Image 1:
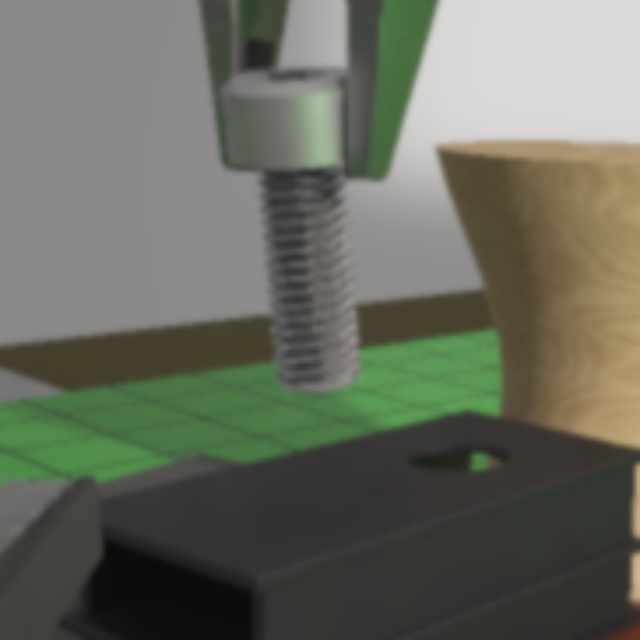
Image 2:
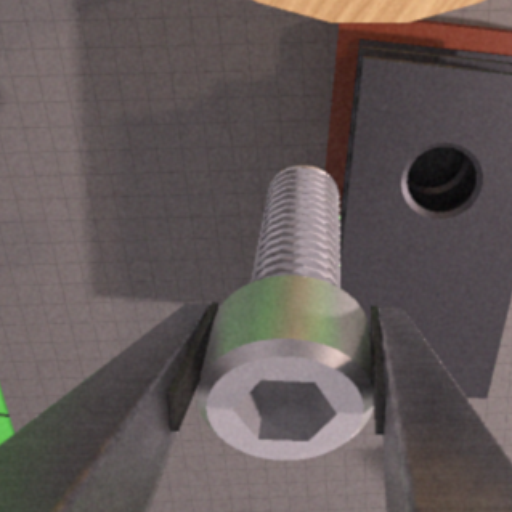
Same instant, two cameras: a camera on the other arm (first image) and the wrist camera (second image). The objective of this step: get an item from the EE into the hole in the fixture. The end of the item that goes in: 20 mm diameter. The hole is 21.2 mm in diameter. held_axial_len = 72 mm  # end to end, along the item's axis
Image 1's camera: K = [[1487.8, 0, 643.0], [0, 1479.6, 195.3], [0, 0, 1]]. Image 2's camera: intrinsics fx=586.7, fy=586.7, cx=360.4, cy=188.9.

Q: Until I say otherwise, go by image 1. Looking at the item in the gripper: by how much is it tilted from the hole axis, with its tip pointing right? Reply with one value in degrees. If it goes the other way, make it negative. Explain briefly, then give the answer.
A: Tip at (319, 379)
50 mm back along its center line: (301, 171)
If it were straight, that would be at (323, 166)
The difference has a component of 20.3 px left
At about 4.49 px/mm, that's 20.3 / 4.49 = 4.5 mm
Its back end leans asin(4.5 / 50) = 5° that way, so its tip points right
Answer: 5
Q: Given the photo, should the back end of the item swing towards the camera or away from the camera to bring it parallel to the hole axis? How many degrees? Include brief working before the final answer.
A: If it were straight, the item would be seen about 78° from end-on
It's seen about 70° from end-on
Its back end leans 78 - 70 = 8° towards the camera, so its tip points away from the camera
Answer: away, 8 degrees
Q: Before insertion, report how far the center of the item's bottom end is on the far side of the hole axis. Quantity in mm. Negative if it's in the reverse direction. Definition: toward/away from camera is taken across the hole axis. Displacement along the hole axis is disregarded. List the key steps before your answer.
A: Image 1: tip at (319, 379), hole at (456, 454)
Image 2: tip at (303, 194), hole at (442, 181)
Let g be the gap along the axis, d the offset away from image 1's camera, and s the offset to the right in image 1
s ≈ -30.9 mm
In image 1 it looks 17.3 mm out along the axis: 0.97 g + 0.26 d + 0.01 s = 17.3
In image 2 it looks -11.9 mm out along the axis: 0.39 g - 0.89 d - 0.23 s = -11.9
Solving: g = 11.1 mm, d = 26.2 mm
Answer: 26.2
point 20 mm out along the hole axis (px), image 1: (458, 365)
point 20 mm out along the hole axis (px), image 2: (453, 208)
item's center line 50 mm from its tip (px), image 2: (293, 321)
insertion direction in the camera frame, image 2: [-0.03, -0.37, 0.93]
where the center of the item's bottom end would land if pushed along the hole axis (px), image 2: (305, 180)
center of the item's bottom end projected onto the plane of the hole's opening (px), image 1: (318, 426)
